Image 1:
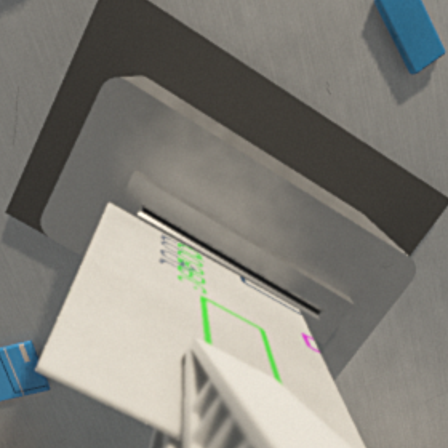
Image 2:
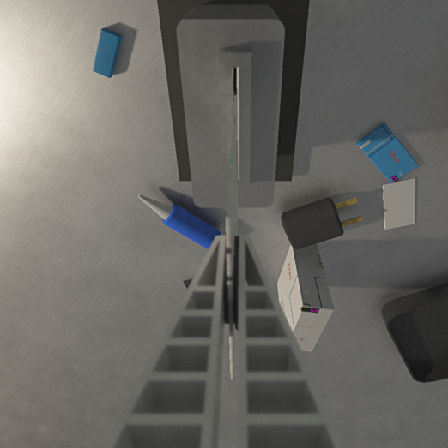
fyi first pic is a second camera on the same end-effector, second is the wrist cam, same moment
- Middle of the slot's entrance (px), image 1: (233, 263)
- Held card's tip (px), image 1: (206, 259)
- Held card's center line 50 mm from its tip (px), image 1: (219, 344)
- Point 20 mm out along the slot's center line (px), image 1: (237, 287)
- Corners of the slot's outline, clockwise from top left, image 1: (146, 209), (319, 310), (316, 315), (143, 214)
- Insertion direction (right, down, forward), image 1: [0.05, -0.45, 0.89]
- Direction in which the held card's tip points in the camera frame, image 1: [0.00, -0.47, 0.88]
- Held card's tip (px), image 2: (236, 155)
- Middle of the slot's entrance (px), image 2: (235, 129)
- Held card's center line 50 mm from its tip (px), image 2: (233, 220)
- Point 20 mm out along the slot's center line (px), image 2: (235, 149)
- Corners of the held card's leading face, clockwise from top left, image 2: (234, 98), (236, 98), (237, 202), (235, 202)
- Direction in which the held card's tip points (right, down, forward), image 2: [0.00, -0.52, 0.86]
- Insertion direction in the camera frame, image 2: [0.00, -0.56, 0.83]
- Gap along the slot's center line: 10 mm
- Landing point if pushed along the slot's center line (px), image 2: (236, 145)
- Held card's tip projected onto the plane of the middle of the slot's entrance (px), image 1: (206, 249)

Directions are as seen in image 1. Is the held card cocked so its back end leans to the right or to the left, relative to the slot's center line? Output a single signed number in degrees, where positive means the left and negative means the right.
-3

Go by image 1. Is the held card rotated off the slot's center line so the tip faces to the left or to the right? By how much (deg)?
Left, 3°

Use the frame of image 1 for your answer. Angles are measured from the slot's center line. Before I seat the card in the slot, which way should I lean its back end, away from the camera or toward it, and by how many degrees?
Toward the camera, by 2 degrees.

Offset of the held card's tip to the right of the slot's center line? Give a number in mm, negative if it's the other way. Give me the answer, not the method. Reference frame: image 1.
-7

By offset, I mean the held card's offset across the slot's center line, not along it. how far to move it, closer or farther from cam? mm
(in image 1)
farther, 4 mm

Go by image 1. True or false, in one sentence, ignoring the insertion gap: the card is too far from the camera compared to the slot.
False, it is not too far from the camera.
